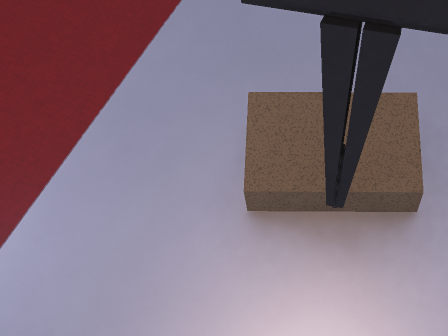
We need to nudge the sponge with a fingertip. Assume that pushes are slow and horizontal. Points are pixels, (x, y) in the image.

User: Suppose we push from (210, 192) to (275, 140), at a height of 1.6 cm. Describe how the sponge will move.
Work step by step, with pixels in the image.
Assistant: In the image, it goes mostly right.
The center of mass is at (332, 151).
The push's line passes above the center of mass.
Pushing right, above the center of mass, turns it clockwise.
Answer: It slides, and turns clockwise by about 20° (seen from above).
